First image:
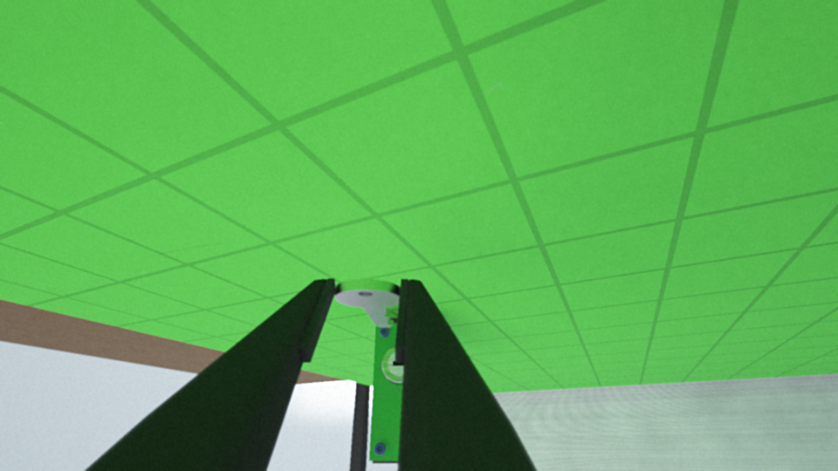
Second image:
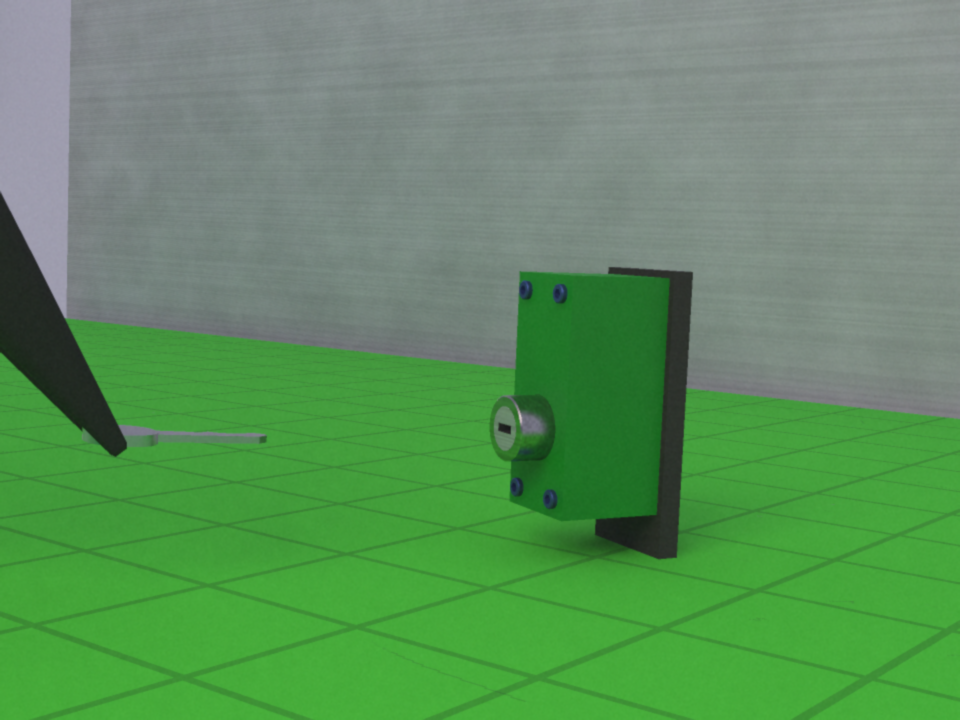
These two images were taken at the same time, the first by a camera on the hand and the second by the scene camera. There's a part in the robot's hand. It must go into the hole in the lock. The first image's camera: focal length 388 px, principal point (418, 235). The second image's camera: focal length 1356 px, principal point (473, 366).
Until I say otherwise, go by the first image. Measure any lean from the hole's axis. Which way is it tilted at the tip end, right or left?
right
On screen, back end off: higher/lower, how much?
Lower, 3°
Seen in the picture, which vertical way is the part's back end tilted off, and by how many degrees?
Down, 3°
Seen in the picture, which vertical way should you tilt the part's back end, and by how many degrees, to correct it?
Up, 3°
